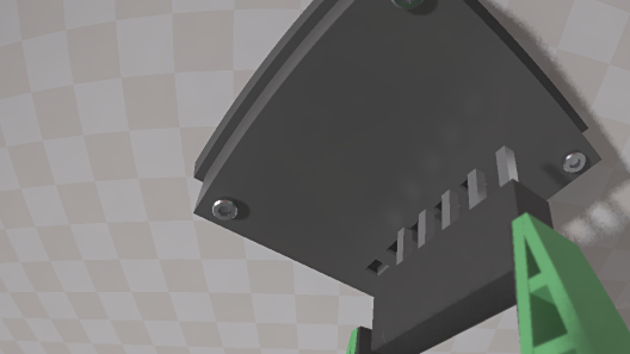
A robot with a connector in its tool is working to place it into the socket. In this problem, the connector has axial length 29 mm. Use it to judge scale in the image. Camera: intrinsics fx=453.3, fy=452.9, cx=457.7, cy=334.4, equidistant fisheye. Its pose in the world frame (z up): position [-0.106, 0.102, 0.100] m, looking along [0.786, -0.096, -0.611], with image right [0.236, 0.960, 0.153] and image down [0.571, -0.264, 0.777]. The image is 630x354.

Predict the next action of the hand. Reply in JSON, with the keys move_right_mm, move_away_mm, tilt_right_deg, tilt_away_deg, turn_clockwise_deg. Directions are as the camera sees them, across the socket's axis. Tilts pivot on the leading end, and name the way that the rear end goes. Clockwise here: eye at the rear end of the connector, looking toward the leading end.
{"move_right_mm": -7.9, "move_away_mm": 11.0, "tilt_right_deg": 12, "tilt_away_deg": -8, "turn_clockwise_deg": 9}
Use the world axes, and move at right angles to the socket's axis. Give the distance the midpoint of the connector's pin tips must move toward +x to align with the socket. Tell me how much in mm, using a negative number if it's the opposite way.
11
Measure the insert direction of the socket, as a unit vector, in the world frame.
[-0.08, -0.04, -1.00]
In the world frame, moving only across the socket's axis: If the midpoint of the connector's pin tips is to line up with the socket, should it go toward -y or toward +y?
-y
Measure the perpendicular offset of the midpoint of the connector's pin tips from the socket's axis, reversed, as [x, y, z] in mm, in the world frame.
[10.5, -8.6, -0.4]
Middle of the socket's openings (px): (421, 228)
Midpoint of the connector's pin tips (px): (449, 194)
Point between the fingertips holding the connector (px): (447, 294)
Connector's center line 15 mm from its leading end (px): (451, 253)
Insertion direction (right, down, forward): [-0.21, -0.81, 0.55]
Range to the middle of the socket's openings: 10.6 cm
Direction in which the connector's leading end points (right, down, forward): [-0.03, -0.91, 0.41]
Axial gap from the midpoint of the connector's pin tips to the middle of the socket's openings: 4 mm
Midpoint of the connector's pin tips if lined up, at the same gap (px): (424, 240)
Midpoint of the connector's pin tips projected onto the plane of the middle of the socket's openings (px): (445, 182)
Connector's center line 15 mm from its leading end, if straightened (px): (465, 243)
